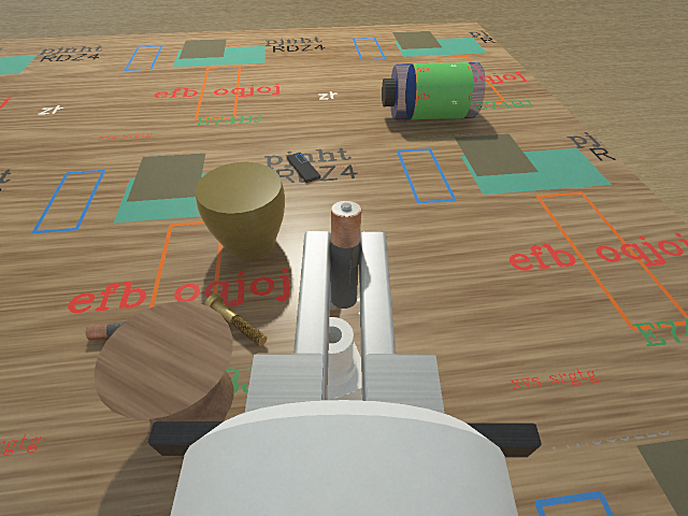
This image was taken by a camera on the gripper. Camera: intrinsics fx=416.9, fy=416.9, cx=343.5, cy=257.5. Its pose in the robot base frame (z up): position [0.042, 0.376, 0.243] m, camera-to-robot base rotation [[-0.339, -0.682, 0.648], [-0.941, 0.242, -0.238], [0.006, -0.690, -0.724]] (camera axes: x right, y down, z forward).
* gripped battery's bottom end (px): [344, 299]
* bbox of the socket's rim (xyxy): [321, 326, 342, 343]
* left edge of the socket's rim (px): [321, 334]
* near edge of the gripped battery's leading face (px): [344, 308]
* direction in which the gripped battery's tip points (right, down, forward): [-0.02, 0.77, 0.63]
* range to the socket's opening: 22.6 cm
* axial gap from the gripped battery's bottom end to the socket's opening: 54.2 mm
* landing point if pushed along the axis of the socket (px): [343, 366]
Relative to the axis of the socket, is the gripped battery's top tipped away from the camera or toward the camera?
away
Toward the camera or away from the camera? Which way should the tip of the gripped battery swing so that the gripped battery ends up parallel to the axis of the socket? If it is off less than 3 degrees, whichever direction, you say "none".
away
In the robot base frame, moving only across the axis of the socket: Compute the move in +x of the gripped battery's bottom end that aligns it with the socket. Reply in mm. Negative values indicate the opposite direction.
19.7
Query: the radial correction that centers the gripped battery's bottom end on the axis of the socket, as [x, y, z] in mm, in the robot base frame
[19.7, -0.5, 0.0]
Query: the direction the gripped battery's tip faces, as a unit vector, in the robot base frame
[-0.11, 0.05, -0.99]
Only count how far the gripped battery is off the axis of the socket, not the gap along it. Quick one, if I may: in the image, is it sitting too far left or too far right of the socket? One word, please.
right
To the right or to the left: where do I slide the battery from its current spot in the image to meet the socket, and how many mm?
To the left, 5.8 mm
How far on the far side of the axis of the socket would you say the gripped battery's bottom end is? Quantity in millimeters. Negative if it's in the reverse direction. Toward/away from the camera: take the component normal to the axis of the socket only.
-18.9
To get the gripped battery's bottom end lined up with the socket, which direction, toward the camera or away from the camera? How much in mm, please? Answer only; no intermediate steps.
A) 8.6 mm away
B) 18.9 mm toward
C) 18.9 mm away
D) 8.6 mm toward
C
